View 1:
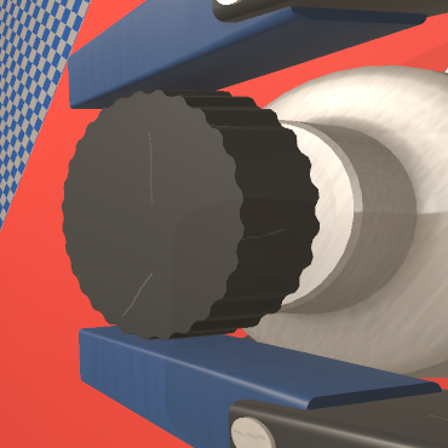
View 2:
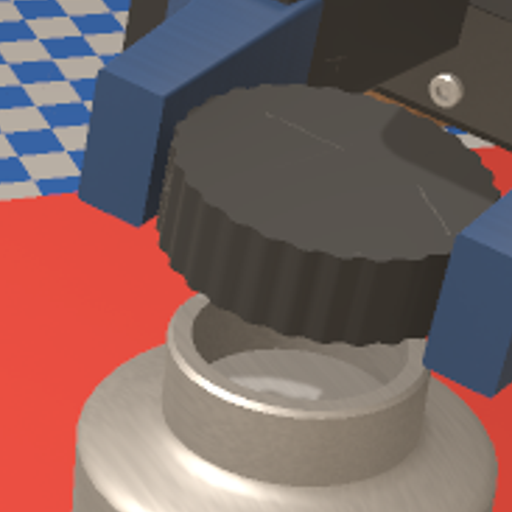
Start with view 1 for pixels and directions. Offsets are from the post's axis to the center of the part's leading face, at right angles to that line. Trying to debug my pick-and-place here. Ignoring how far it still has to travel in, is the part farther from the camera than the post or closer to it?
Closer
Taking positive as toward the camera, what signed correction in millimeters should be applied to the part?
-0.9 mm
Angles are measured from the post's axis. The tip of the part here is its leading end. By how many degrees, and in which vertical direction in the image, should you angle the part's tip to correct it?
6° down
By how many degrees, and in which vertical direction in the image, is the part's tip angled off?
6° up
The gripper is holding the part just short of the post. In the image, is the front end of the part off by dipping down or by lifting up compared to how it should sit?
up
